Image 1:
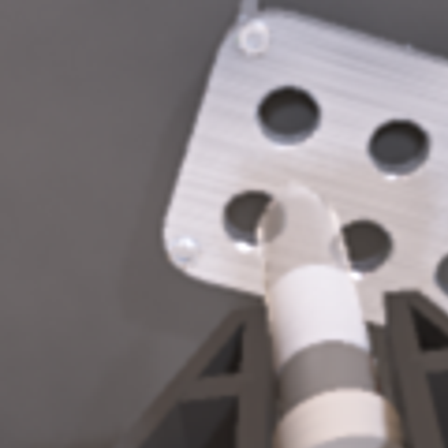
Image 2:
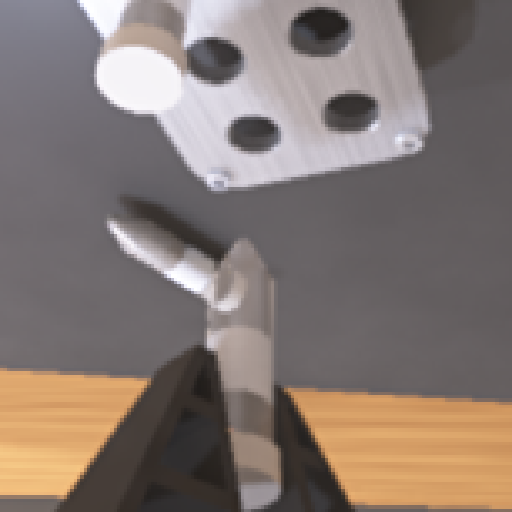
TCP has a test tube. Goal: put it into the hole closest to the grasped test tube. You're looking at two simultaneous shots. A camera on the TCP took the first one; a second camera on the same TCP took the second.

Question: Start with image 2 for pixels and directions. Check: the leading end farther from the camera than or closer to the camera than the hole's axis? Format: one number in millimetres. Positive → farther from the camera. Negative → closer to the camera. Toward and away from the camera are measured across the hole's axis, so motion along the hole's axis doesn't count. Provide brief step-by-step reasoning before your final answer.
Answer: Image 2: leading end at (243, 244), hole at (254, 136)
Image 1: leading end at (290, 188), hole at (288, 117)
Let g be the gap along the axis, d the offset away from image 2's camera, and s the offset to the right in image 2
s ≈ 0.0 mm
In image 2 it looks 22.4 mm out along the axis: 0.73 g + 0.69 d = 22.4
In image 1 it looks 11.3 mm out along the axis: 0.37 g - 0.65 d + 0.67 s = 11.3
Solving: g = 30.6 mm, d = 0.1 mm
=> 0.1
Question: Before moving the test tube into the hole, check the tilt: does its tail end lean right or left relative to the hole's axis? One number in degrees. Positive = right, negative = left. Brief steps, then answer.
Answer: Leading end at (243, 244)
30 mm back along its center line: (239, 363)
If it were straight, that would be at (231, 376)
The difference has a component of 6.7 px right
At about 5.52 px/mm, that's 6.7 / 5.52 = 1.2 mm
Its tail end leans asin(1.2 / 30) = 2° that way, so its leading end points left
=> 2
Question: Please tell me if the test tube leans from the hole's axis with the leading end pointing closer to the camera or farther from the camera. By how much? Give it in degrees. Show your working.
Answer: If it were straight, the test tube would be seen about 55° from end-on
It's seen about 45° from end-on
Its tail end leans 55 - 45 = 10° closer to the camera, so its leading end points farther from the camera
=> Farther, 10°
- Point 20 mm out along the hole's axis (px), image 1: (289, 160)
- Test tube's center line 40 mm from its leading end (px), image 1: (326, 381)
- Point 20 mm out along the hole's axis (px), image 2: (247, 203)
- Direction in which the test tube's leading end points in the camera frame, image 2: [0.03, -0.69, 0.73]
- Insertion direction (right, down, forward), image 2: [0.08, -0.79, 0.60]
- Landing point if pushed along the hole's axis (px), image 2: (254, 136)
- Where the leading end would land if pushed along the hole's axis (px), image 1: (288, 117)
